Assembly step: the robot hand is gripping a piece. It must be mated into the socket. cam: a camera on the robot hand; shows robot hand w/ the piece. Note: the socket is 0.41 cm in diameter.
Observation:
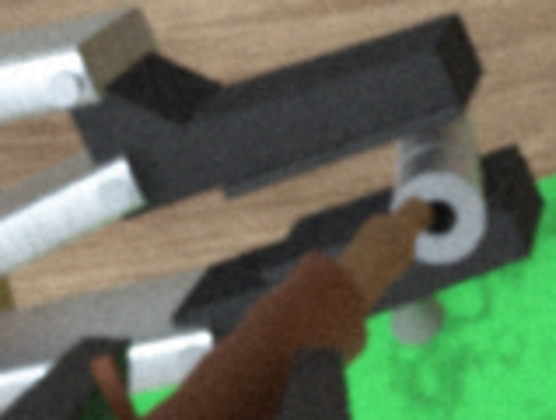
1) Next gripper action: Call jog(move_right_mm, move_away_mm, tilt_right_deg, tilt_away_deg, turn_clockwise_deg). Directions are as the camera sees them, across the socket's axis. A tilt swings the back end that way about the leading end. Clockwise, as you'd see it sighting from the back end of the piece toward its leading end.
jog(2.3, 3.6, 19, -3, 0)
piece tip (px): [416, 212]
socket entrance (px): [438, 217]
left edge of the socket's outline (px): [419, 217]
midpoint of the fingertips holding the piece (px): [213, 367]
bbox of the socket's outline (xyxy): [419, 199, 457, 236]
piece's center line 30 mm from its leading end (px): [289, 353]
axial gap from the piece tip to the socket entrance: 8.3 mm
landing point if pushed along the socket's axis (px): [416, 185]
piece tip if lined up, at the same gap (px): [438, 247]
